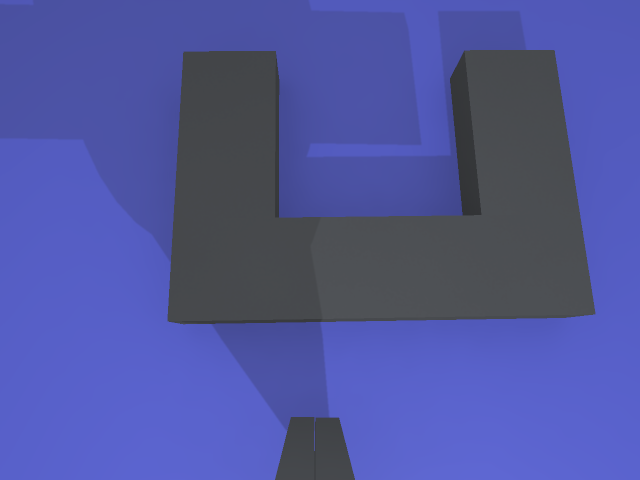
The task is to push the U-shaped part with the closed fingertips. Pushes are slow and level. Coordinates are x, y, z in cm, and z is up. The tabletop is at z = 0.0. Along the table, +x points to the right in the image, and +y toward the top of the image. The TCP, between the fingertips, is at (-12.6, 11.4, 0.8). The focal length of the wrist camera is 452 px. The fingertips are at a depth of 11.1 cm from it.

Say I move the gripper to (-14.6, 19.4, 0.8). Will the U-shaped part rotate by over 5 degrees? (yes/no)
yes
